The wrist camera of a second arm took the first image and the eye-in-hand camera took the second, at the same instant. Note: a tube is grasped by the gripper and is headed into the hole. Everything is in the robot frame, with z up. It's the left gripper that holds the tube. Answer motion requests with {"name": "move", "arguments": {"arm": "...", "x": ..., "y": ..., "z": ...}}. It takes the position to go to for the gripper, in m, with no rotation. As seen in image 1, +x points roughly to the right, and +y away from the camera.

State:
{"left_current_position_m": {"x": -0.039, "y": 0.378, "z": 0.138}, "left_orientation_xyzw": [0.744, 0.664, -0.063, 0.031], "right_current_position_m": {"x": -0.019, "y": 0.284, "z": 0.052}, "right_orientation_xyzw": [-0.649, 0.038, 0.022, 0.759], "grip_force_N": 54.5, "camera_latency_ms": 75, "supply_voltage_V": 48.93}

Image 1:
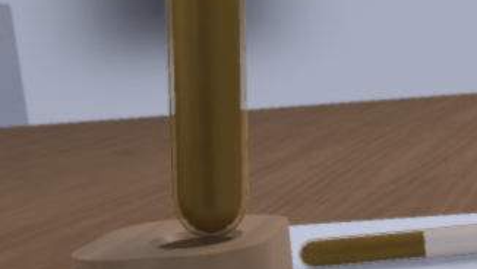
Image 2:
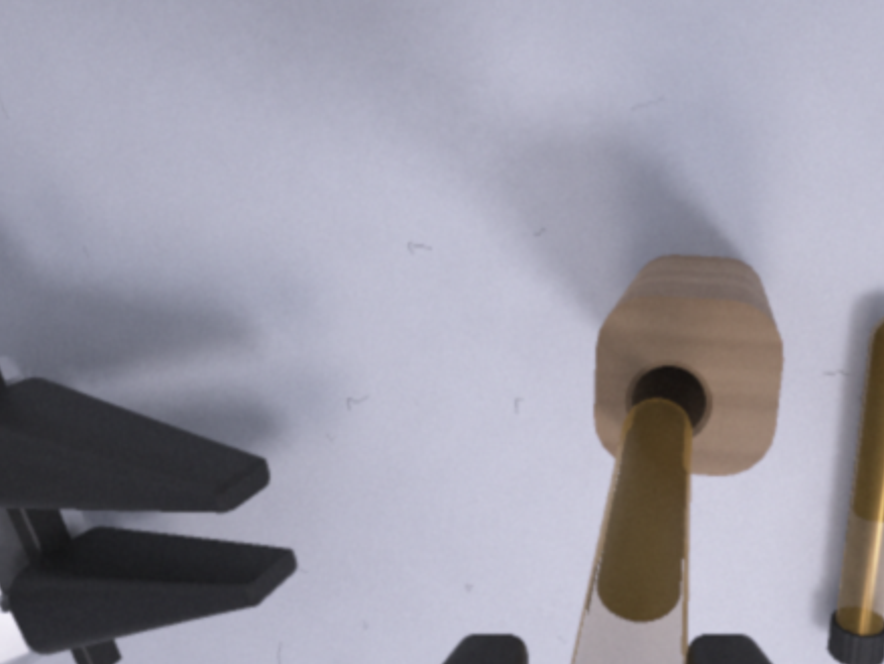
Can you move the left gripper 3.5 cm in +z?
{"name": "move", "arguments": {"arm": "left", "x": -0.039, "y": 0.378, "z": 0.173}}
